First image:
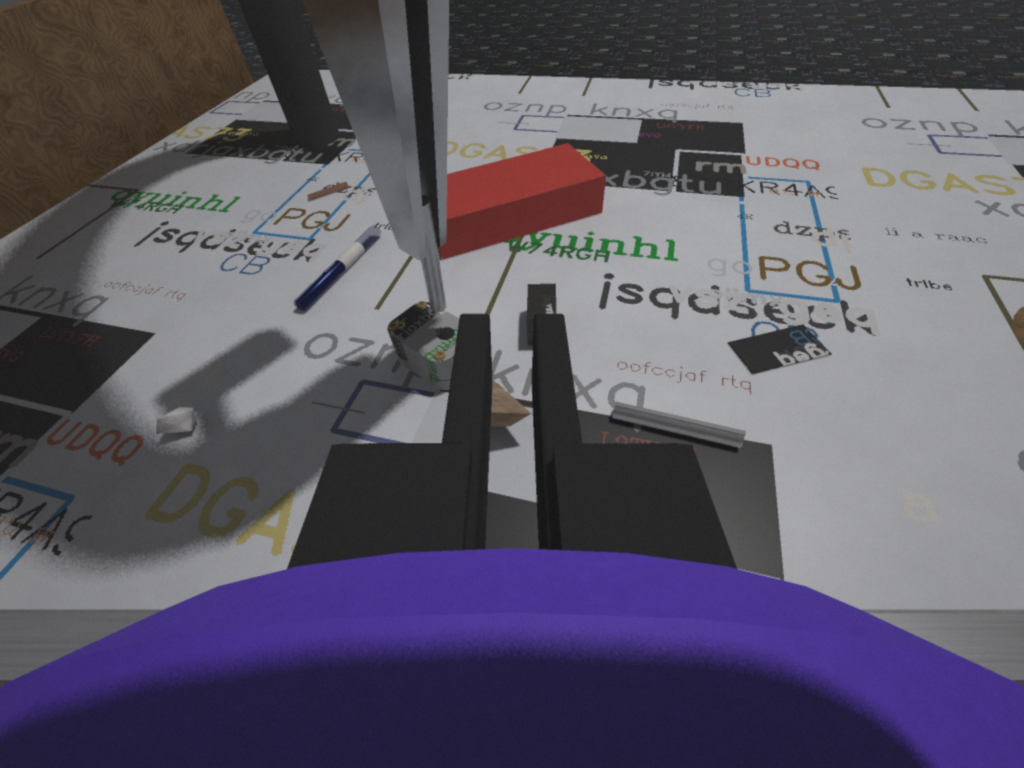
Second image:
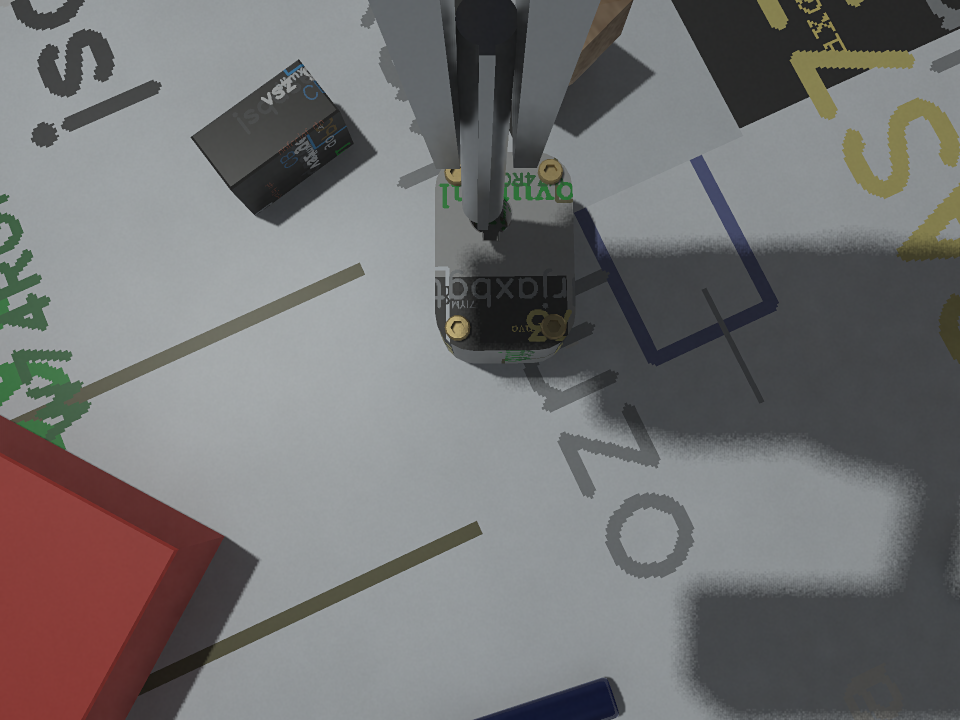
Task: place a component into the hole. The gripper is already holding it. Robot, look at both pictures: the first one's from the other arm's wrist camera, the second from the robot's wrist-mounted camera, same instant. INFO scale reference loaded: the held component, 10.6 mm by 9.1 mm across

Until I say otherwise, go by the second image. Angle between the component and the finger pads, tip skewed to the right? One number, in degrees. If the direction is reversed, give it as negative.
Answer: -1

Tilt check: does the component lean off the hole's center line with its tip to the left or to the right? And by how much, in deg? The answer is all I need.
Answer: 1° left

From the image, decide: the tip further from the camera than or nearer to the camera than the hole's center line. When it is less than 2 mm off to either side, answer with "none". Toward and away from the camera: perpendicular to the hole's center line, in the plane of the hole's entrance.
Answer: nearer

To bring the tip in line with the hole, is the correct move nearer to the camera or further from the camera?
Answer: further

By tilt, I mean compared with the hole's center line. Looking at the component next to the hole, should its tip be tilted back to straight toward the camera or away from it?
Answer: Its tip should be tilted back away from the camera.

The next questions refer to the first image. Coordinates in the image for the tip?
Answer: [438, 306]

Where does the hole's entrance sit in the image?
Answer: [445, 333]

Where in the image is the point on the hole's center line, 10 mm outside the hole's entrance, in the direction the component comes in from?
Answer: [442, 320]

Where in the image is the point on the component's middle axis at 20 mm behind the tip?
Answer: [433, 278]

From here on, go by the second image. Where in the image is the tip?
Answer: [482, 204]

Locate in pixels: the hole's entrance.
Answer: [490, 213]

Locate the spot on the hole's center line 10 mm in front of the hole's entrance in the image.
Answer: [490, 200]

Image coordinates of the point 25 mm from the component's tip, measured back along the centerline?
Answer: [483, 151]

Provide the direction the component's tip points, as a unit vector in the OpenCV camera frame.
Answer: [-0.01, 0.22, 0.98]

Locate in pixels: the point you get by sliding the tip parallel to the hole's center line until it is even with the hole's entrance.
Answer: [483, 227]

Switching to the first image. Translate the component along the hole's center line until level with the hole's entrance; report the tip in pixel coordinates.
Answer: [443, 328]
